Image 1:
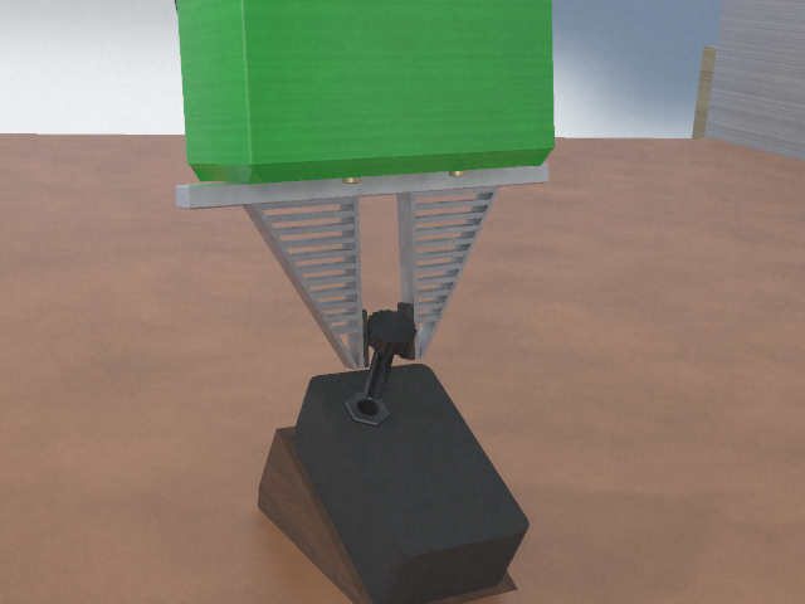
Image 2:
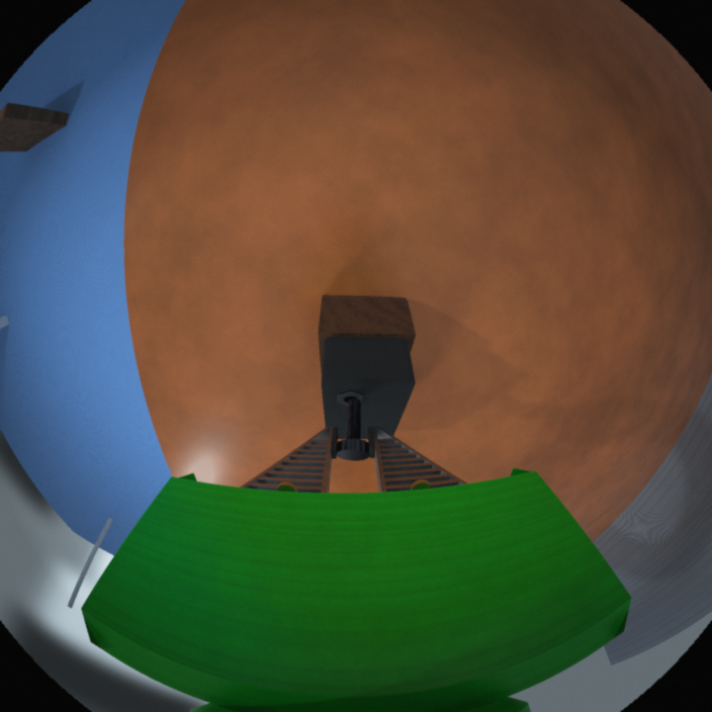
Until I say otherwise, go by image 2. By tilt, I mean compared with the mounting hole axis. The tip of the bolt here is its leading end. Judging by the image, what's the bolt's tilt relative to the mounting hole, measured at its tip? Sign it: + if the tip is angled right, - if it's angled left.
3°
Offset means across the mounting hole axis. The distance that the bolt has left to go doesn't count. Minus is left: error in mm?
2.2 mm
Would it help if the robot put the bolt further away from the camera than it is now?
Yes
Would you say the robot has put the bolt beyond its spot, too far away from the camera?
No
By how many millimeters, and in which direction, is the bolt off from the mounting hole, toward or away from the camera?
2.7 mm toward the camera
